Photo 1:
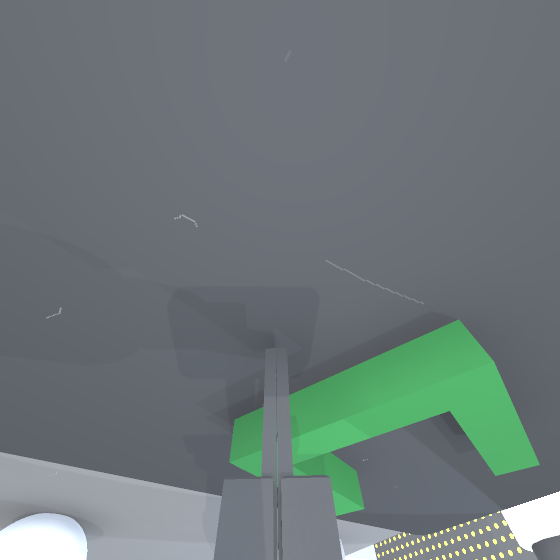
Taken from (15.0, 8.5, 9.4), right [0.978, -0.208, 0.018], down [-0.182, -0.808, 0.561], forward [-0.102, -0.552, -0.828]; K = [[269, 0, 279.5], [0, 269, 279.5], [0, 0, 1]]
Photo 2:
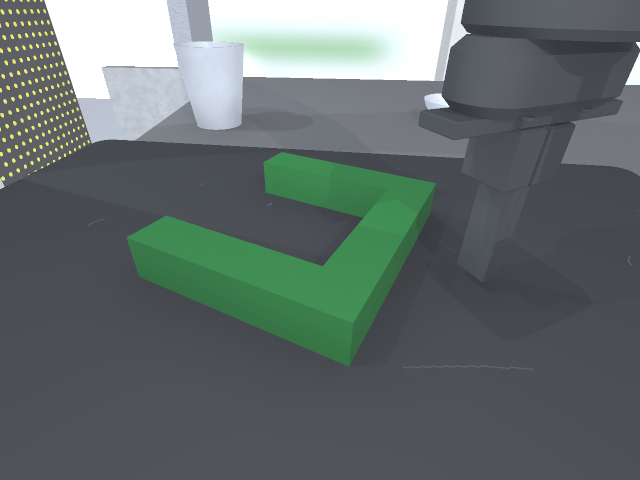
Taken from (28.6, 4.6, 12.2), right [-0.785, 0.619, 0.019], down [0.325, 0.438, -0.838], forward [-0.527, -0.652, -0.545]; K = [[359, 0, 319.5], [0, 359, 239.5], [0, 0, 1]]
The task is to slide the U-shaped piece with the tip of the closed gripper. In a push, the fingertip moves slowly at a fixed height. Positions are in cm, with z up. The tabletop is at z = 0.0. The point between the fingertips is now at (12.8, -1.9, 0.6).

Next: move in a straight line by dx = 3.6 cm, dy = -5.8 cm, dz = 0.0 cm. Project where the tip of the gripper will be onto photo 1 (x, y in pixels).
(355, 412)

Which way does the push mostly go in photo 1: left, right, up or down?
right

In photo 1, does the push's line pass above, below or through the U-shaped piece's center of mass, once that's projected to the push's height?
Through it

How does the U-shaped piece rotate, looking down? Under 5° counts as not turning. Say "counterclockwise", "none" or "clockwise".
none

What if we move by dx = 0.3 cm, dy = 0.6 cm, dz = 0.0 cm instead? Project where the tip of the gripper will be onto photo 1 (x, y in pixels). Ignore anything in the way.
(279, 349)

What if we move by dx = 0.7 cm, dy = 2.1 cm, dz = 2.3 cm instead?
(283, 368)

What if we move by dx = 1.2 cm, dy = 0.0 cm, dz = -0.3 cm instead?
(300, 350)
